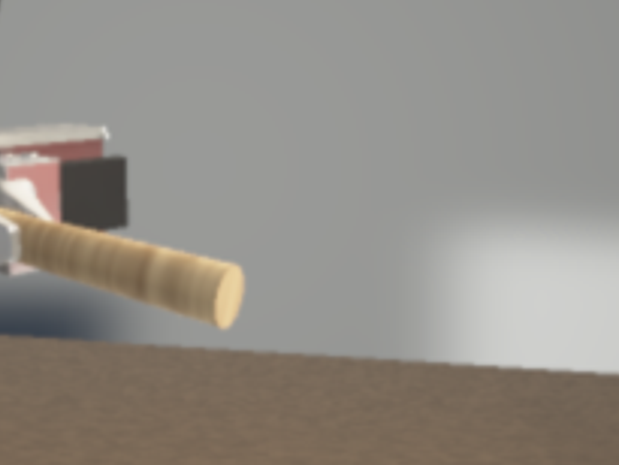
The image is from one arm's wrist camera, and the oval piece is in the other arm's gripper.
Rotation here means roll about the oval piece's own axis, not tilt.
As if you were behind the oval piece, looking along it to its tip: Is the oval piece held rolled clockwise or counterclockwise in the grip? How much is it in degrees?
counterclockwise, 18 degrees
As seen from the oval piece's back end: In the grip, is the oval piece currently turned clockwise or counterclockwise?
counterclockwise
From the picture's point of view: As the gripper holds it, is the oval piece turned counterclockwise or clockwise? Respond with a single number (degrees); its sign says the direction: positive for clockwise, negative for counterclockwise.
18
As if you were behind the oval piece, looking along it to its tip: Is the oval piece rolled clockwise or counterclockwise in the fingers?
counterclockwise
